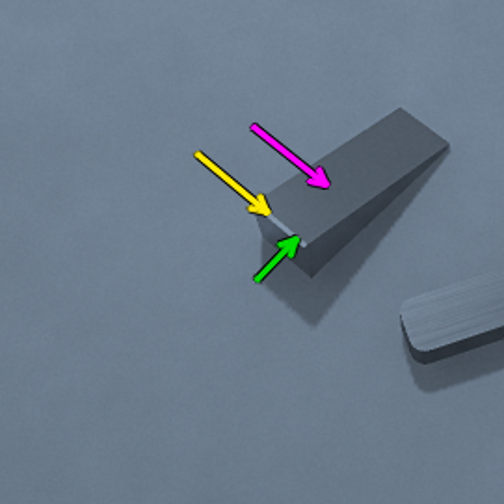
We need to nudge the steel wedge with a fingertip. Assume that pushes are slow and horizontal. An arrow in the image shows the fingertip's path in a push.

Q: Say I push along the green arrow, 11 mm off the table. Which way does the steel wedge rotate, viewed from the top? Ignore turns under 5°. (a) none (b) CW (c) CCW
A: a
